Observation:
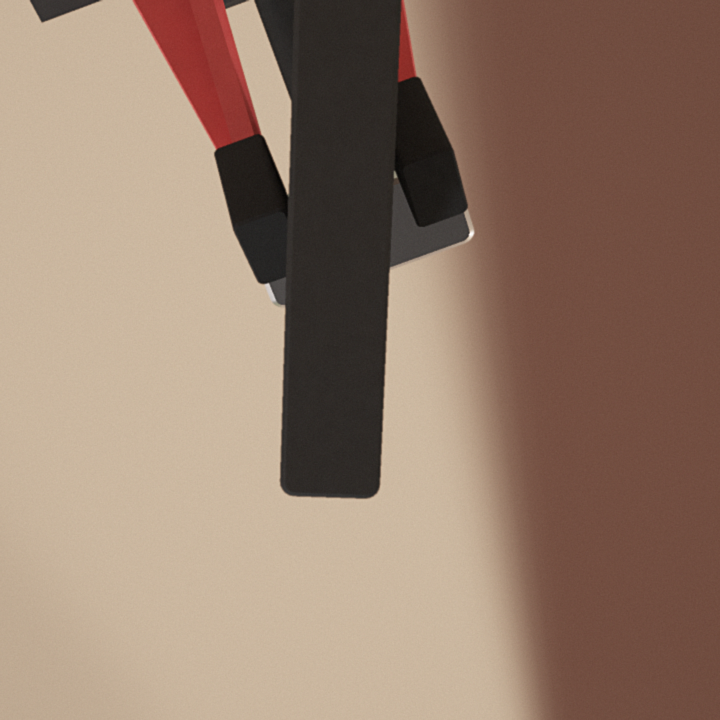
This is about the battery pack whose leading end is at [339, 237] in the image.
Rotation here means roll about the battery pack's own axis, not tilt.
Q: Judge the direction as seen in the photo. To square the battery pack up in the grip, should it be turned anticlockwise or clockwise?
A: anticlockwise

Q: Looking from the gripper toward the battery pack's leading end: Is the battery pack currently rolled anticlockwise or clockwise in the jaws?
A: anticlockwise

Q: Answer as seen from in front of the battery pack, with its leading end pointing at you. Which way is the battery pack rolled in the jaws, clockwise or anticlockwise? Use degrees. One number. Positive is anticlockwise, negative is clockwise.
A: -22.1

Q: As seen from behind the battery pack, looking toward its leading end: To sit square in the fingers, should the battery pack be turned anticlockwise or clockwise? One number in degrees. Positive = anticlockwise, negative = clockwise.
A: -22.1
